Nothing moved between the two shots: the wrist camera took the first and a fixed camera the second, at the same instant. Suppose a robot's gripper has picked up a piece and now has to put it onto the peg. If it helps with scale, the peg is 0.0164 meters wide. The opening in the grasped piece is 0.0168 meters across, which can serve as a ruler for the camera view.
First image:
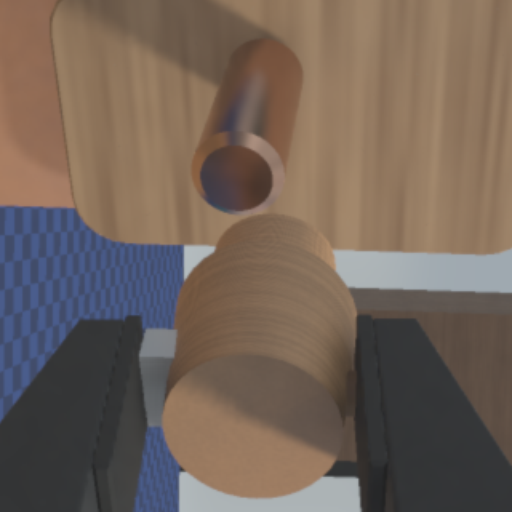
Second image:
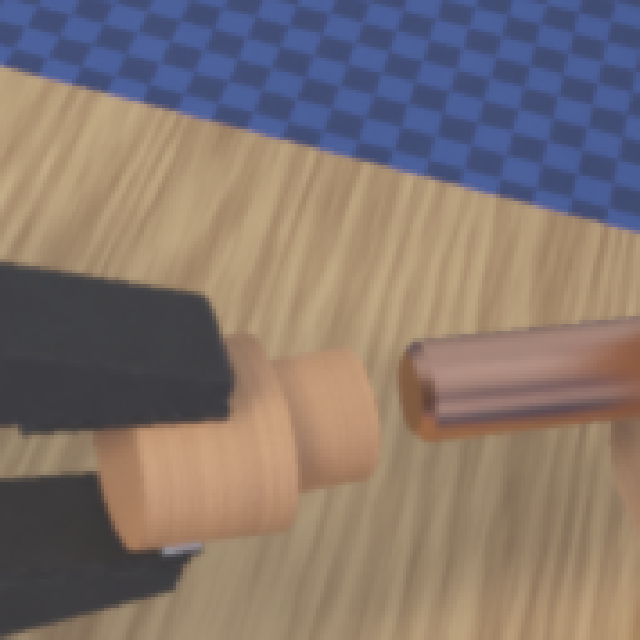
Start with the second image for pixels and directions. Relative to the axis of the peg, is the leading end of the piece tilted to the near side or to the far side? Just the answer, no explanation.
far side
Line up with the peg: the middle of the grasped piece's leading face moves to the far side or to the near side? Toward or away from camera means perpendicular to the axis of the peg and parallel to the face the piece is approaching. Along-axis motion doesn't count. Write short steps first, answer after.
The second image: leading end at (355, 412), peg at (409, 392)
The first image: leading end at (274, 263), peg at (236, 178)
Let g be the gap along the axis, d the offset away from the second image's camera, and s the offset downward in the second image
s ≈ 2.1 mm
In the second image it looks 8.8 mm out along the axis: 0.95 g + 0.3 d = 8.8
In the first image it looks 9.8 mm across the axis (right is positive): -0.92 d - 0.4 s = 9.8
Solving: g = 12.9 mm, d = -11.6 mm
Answer: far side
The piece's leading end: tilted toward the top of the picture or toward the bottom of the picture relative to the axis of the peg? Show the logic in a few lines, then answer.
Leading end at (355, 412)
30 mm back along its center line: (173, 447)
If it were straight, that would be at (168, 434)
The difference has a component of 13.5 px toward the bottom of the picture
At about 6.79 px/mm, that's 13.5 / 6.79 = 2.0 mm
Its rear end leans asin(2.0 / 30) = 4° that way, so its leading end points toward the top of the picture
Answer: up
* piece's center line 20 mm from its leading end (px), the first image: (264, 341)
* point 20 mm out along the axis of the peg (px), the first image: (220, 236)
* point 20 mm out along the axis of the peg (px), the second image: (291, 405)
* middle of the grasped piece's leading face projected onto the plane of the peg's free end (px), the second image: (432, 403)
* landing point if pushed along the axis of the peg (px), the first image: (281, 225)
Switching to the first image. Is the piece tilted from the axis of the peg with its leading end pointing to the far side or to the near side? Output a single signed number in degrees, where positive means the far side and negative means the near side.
-5
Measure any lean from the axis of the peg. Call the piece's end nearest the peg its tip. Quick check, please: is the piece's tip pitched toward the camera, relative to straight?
Yes
